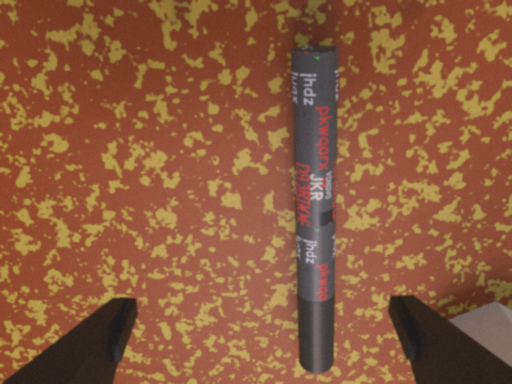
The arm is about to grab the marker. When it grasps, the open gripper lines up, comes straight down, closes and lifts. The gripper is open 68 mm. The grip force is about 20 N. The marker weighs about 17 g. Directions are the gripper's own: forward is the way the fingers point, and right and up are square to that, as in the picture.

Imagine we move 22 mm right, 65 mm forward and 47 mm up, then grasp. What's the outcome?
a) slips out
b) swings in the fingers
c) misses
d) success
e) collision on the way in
d
